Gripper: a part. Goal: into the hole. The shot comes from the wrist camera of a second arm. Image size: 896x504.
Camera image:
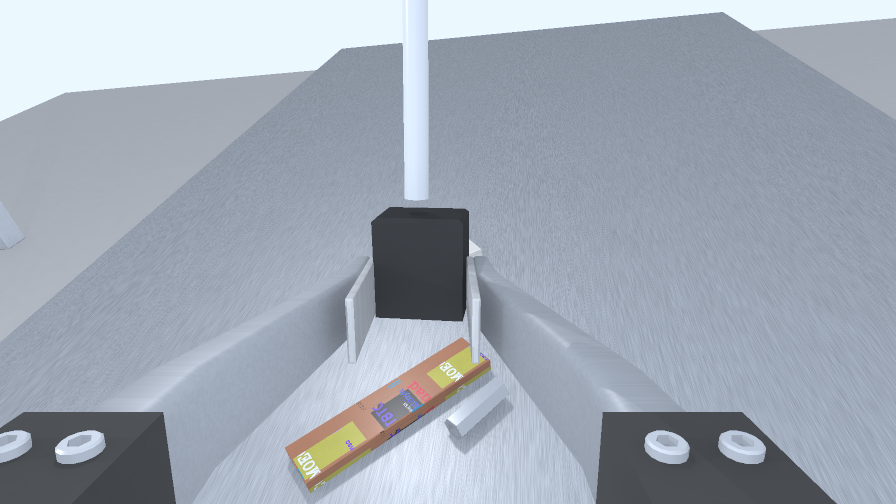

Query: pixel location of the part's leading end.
x=416, y=198
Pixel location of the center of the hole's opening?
x=422, y=212
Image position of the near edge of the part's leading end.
x=416, y=200
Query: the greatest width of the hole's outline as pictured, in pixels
24 px
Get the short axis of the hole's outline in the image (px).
5 px
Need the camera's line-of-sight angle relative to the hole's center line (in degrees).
79 degrees
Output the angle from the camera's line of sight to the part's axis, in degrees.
81 degrees
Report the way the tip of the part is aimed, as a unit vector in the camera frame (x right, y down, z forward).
[-0.01, 0.97, 0.25]
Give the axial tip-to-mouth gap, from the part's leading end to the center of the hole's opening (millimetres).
4.4 mm
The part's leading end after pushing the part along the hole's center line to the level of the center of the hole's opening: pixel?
x=416, y=213
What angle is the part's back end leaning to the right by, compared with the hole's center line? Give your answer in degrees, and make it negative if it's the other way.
+1
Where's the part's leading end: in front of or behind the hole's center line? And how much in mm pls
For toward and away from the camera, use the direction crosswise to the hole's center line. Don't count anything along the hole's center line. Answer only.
In front, 1.3 mm
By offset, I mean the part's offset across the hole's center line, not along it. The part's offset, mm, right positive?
-1.5 mm
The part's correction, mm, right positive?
1.5 mm
